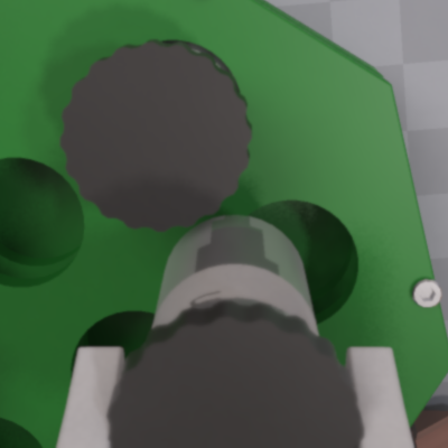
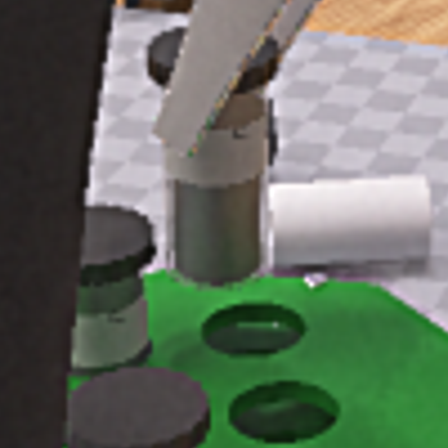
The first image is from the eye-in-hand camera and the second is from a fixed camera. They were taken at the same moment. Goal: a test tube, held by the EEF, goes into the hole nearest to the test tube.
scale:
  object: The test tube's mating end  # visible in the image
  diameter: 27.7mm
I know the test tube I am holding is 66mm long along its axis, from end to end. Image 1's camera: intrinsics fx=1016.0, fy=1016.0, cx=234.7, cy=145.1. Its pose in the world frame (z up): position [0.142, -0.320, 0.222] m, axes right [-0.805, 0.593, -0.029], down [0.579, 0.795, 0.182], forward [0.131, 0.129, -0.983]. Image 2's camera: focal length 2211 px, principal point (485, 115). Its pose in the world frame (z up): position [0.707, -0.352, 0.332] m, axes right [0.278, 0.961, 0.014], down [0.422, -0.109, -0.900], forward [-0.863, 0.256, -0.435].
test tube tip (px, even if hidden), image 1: (234, 282)
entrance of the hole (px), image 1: (291, 265)
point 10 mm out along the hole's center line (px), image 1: (292, 279)
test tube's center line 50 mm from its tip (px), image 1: (234, 390)
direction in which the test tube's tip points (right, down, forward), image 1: [0.00, -0.19, 0.98]
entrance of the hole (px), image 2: (253, 329)
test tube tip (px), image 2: (217, 269)
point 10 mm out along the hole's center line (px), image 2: (252, 298)
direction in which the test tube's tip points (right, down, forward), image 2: [-0.03, 0.91, 0.41]
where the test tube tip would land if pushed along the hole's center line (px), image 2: (221, 346)
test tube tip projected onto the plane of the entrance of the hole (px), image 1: (238, 246)
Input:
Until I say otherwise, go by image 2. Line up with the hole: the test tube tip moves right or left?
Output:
right
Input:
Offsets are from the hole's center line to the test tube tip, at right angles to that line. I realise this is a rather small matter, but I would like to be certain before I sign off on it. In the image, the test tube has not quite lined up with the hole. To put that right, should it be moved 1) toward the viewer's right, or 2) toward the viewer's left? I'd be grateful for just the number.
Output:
1
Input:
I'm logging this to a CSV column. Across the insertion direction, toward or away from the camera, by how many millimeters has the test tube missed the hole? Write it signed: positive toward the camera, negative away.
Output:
8.6
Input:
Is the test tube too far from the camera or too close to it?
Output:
Too close to the camera, by 8.6 mm.
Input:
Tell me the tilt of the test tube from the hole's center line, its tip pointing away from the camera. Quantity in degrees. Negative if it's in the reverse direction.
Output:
-1.3
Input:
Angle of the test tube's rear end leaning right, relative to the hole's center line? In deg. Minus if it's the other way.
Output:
1.1
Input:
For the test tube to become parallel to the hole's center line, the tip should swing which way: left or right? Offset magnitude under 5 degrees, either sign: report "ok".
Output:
ok
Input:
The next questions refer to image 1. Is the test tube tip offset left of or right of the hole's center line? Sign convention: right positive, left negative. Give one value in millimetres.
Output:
-11.7
